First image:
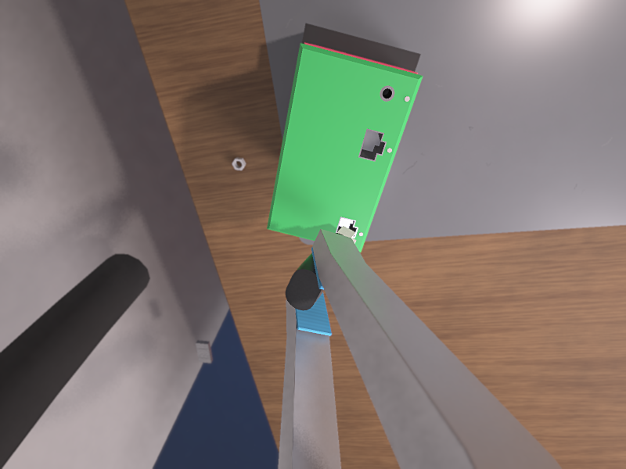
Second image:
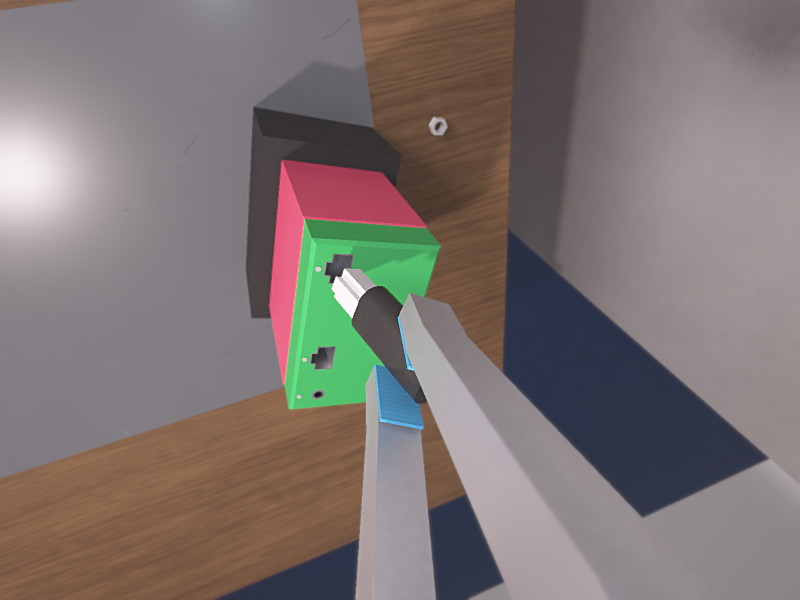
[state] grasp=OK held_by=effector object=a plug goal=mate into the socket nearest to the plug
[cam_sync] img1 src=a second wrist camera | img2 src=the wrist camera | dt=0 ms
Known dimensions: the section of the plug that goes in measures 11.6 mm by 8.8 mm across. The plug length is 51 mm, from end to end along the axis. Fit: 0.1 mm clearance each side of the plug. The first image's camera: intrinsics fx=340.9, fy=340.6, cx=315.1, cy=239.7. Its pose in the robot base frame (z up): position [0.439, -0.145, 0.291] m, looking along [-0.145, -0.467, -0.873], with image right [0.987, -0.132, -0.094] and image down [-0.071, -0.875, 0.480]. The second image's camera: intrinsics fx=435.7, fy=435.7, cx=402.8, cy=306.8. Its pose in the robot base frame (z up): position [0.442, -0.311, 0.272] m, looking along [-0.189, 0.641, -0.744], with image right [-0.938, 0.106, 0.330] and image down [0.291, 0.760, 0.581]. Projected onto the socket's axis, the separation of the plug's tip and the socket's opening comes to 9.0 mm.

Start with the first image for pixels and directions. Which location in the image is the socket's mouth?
(344, 229)

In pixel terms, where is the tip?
(344, 238)

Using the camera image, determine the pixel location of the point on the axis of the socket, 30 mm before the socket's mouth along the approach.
(343, 261)

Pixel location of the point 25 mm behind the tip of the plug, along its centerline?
(327, 260)

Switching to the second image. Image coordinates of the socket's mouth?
(340, 269)

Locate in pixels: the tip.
(346, 282)

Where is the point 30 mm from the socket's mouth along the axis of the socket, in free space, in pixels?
(362, 318)

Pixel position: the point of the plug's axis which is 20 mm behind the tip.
(377, 316)

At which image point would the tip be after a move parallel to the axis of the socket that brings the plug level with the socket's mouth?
(340, 269)

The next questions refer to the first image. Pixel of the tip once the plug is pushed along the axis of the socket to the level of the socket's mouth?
(344, 229)

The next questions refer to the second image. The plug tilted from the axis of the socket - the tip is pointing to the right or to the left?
Left

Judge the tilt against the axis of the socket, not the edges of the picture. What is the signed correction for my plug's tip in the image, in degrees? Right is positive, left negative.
13.4°

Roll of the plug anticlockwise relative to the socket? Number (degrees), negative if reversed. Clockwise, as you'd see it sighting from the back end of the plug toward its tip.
-9.6

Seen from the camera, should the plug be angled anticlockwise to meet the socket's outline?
Yes

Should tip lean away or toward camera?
away

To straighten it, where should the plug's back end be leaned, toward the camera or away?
It should be leaned toward the camera.
